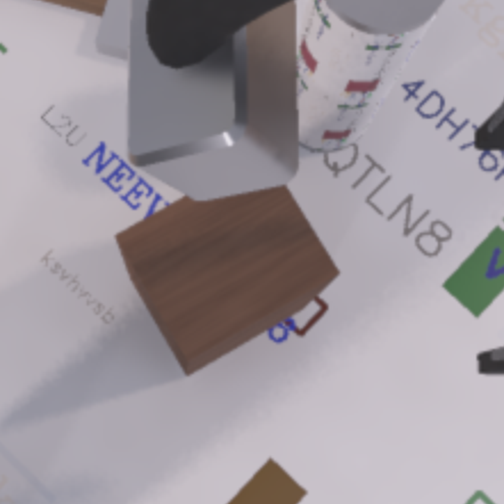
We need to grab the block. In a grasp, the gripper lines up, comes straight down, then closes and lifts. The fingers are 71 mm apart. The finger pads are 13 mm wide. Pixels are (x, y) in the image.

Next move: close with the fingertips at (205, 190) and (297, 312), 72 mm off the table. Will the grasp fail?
No.
